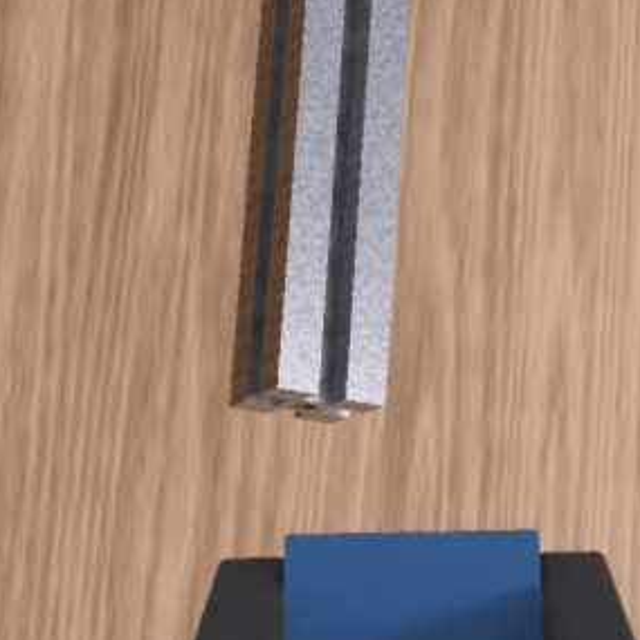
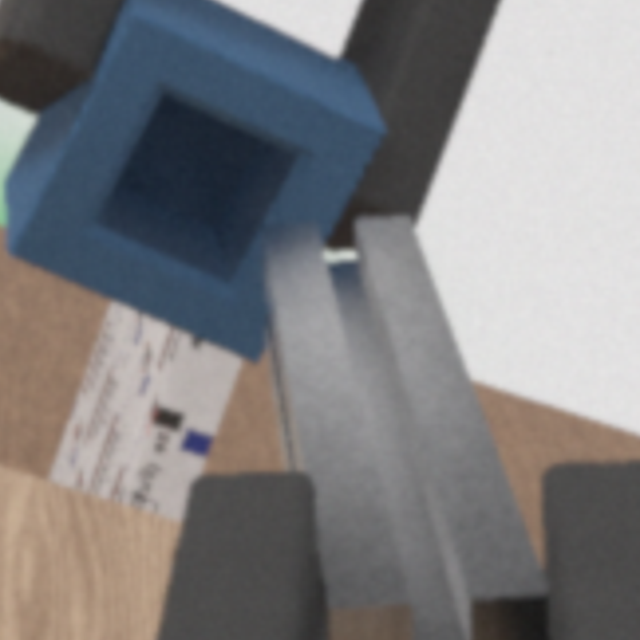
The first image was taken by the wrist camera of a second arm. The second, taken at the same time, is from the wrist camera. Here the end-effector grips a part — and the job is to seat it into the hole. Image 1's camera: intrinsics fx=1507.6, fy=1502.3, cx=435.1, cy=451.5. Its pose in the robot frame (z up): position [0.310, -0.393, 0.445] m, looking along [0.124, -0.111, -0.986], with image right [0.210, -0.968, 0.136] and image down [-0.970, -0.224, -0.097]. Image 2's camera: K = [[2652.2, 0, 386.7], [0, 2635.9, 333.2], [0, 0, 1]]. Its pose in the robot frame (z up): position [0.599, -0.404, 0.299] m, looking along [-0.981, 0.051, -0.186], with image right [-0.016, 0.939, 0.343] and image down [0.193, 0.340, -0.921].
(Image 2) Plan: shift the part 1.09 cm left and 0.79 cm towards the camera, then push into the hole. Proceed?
No. Tilt the part's tail end 2 deg right and 4 deg away from the camera, pivoting on its tip. Roll it 30 deg clockwise, as seen from its tail end. Then make that move, and guide it straight in.
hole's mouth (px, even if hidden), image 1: (412, 550)
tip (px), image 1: (305, 406)
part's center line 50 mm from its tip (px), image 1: (330, 47)
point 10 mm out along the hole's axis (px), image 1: (410, 473)
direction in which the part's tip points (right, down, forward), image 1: [-0.05, 0.98, -0.19]
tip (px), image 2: (338, 291)
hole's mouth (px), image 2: (197, 193)
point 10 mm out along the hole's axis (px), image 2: (205, 224)
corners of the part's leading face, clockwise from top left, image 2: (260, 224), (410, 215), (414, 356), (268, 365)
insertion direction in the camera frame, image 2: [-0.15, -0.37, 0.92]
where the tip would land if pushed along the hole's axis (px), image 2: (316, 229)
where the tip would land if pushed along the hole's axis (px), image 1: (306, 550)
